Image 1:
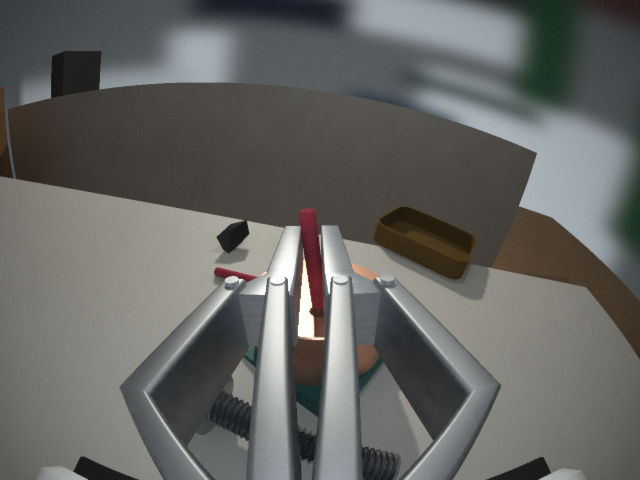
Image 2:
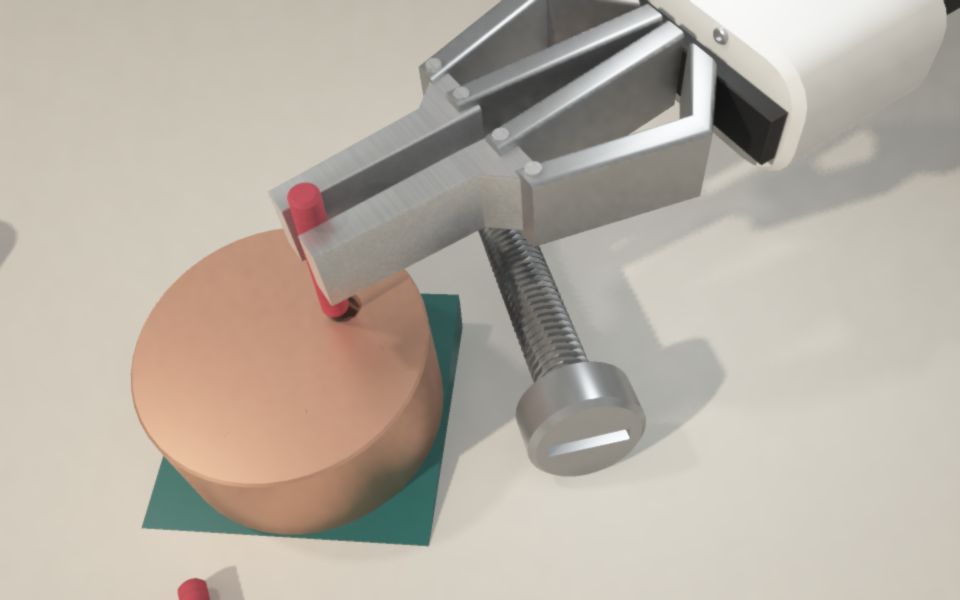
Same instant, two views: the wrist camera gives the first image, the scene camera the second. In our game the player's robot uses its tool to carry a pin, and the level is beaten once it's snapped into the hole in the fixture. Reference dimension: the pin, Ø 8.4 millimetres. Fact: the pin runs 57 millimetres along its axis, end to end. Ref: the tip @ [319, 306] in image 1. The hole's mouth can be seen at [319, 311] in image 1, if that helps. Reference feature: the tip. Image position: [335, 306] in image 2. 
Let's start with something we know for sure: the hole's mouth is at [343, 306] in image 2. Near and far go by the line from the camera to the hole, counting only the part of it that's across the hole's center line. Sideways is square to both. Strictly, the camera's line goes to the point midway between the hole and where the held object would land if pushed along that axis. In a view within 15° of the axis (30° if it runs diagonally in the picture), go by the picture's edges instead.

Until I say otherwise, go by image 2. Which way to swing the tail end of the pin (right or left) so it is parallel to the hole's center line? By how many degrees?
3° left
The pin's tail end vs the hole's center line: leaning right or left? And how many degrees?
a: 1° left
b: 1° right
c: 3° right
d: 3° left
c
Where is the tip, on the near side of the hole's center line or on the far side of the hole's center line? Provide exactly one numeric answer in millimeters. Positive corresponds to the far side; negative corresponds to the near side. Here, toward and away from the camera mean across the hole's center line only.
-0.3
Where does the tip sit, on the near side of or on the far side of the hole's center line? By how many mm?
0.3 mm to the near side
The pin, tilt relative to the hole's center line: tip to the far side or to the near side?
far side
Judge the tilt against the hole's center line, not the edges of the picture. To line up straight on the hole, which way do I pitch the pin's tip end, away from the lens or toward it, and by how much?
Toward the lens, 5°
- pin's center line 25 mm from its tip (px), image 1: [314, 268]
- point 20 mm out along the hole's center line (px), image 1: [318, 281]
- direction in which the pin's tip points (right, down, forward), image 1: [0.10, 0.90, 0.41]
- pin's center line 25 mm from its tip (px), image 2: [322, 262]
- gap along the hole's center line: 1.8 mm
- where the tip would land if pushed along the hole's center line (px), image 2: [336, 310]
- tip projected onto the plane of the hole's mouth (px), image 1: [319, 308]
